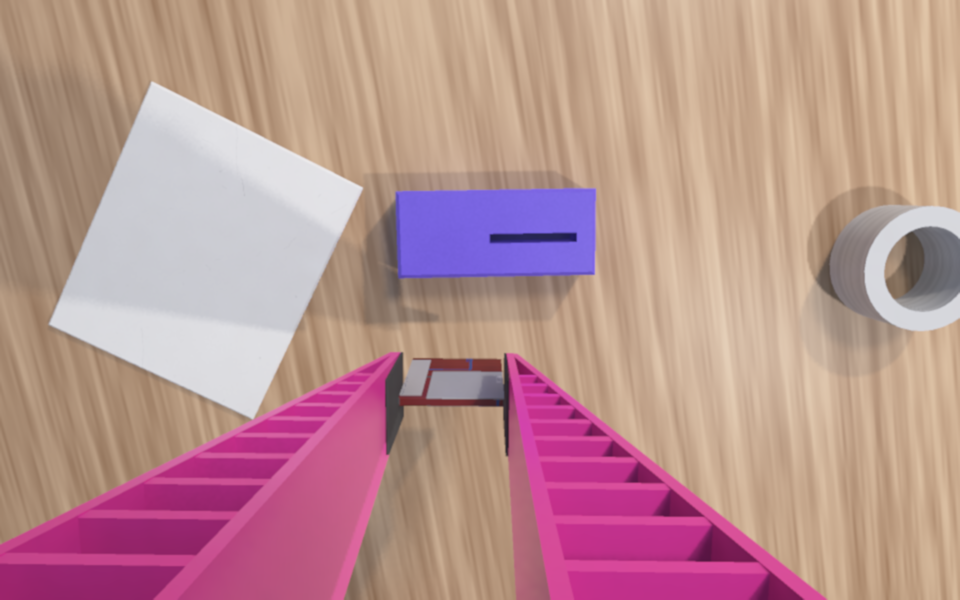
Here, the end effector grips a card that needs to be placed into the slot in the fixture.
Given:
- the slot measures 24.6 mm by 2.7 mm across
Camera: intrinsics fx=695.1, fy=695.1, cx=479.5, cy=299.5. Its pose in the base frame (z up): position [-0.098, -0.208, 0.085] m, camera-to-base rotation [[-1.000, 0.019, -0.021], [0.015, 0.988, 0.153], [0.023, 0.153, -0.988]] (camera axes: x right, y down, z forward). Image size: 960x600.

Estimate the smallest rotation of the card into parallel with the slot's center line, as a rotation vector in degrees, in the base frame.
[3, -2, 0]

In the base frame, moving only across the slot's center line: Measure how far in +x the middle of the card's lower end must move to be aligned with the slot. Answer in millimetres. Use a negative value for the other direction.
-22.0

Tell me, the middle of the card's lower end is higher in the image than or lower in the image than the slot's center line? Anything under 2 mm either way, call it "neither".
Lower

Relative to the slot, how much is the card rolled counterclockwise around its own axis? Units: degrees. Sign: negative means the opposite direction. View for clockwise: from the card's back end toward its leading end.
-1

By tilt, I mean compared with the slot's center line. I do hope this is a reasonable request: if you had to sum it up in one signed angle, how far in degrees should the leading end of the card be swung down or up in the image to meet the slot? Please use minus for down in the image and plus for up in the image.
-3°

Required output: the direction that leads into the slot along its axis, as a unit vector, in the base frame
[0.00, 0.00, -1.00]

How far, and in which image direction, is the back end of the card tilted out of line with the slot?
2° to the left

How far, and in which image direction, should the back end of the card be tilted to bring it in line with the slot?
2° to the right

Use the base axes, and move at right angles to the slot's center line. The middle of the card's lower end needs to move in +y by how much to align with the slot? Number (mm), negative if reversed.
-32.6

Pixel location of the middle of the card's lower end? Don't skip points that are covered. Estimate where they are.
(457, 361)

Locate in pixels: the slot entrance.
(533, 237)

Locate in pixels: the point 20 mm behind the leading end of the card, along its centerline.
(453, 385)

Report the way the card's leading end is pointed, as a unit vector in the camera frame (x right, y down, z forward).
[0.01, -0.20, 0.98]

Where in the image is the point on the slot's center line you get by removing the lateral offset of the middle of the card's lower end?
(537, 240)

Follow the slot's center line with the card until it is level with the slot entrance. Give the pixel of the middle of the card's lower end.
(457, 352)

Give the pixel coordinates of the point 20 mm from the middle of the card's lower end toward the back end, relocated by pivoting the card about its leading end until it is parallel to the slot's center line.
(456, 381)
